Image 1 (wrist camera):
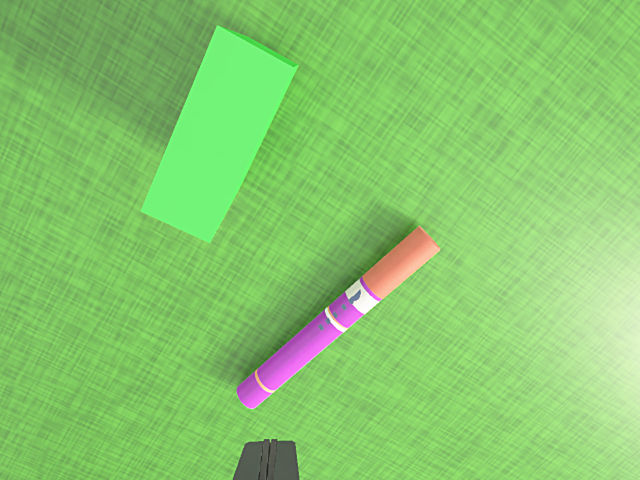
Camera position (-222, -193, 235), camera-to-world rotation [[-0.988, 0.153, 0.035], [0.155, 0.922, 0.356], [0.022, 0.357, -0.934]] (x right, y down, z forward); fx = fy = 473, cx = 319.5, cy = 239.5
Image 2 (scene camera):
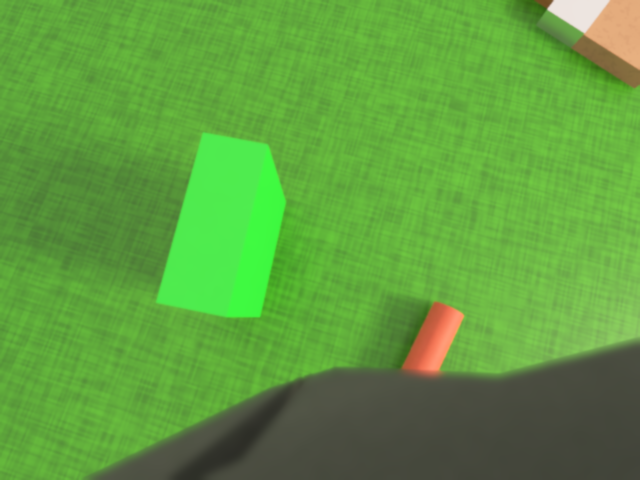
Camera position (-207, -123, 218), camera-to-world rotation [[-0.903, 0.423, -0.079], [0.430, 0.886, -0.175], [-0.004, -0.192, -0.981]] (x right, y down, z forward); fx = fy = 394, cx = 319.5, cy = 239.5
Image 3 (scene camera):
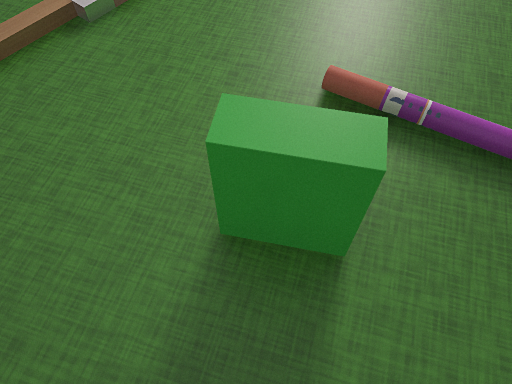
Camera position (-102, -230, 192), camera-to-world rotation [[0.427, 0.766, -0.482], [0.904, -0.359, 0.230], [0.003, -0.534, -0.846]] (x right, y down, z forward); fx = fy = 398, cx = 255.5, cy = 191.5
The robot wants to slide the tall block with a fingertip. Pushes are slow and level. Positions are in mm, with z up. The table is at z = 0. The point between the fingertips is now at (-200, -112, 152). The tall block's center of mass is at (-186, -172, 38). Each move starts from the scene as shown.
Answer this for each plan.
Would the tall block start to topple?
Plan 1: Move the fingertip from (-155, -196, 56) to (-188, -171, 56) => Yes
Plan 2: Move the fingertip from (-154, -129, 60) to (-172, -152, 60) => No
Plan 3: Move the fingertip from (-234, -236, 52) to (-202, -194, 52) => No
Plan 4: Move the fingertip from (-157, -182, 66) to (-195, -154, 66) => Yes
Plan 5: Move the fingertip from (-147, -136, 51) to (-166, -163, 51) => No
